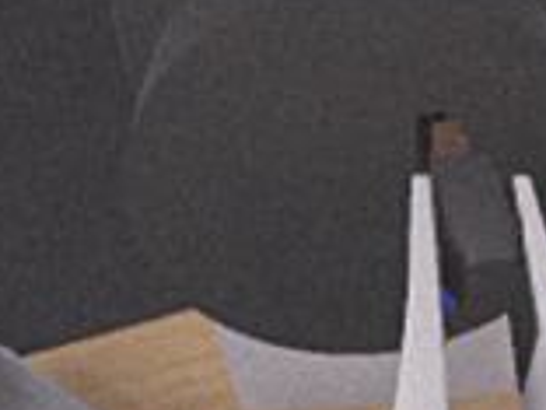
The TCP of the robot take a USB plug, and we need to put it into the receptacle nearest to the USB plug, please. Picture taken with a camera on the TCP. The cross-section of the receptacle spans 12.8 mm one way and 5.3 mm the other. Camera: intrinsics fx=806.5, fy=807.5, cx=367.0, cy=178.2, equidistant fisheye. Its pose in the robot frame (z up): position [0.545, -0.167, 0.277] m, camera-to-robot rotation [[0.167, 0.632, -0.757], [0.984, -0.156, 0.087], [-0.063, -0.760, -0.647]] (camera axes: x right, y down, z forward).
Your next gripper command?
Tilt the USB plug's back end 4 degrees to the left and 3 degrees further from the camera, pivoting on its tip. Turn it 4 degrees anticlockwise, as seen from its back end. Shift the USB plug 0.19 cm to the left and 0.27 cm further from the camera. Then guide it straight in.

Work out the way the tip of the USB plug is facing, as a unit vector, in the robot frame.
[-1.00, 0.04, -0.06]

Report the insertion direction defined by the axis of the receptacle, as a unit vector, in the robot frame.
[-0.99, 0.11, 0.00]

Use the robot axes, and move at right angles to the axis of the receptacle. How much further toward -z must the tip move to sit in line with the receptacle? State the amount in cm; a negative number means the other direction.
+0.29

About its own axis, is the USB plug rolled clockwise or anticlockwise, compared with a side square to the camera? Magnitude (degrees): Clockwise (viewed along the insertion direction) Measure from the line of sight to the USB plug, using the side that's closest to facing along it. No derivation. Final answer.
clockwise, 18 degrees

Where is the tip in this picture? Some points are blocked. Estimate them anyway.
[443, 149]

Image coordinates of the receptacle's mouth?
[431, 141]

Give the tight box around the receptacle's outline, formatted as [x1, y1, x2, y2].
[416, 112, 445, 168]

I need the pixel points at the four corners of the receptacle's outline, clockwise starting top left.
[416, 114], [445, 112], [445, 166], [417, 168]

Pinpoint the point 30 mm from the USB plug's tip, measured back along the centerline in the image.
[482, 264]

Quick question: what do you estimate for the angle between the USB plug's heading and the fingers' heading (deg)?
10 degrees

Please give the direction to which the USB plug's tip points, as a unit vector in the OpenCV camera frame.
[-0.12, -0.59, 0.80]

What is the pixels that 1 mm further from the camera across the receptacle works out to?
4.2

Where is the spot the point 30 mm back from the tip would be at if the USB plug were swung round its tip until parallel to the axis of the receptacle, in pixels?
[469, 274]

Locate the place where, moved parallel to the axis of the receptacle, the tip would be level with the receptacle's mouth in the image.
[438, 127]
